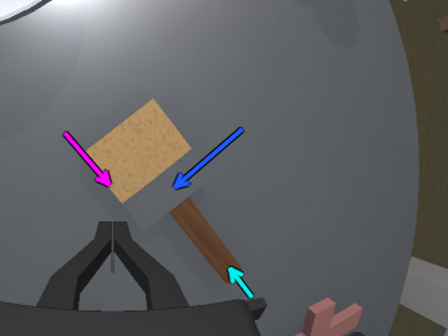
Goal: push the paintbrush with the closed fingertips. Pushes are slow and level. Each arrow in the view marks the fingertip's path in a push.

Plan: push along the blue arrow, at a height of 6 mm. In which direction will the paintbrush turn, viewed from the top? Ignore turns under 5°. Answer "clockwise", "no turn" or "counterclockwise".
no turn
